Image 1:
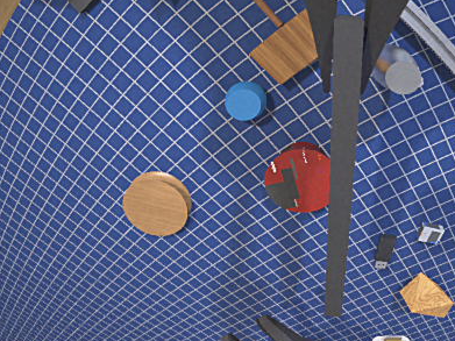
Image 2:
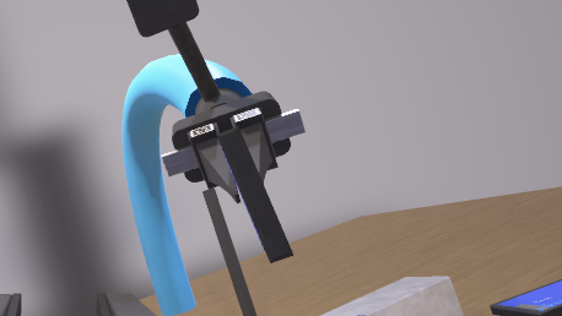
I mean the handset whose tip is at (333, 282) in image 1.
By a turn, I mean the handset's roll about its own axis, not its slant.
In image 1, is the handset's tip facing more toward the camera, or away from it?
away
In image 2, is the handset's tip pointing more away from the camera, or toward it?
toward
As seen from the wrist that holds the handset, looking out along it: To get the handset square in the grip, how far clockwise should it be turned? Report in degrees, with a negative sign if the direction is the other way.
-4
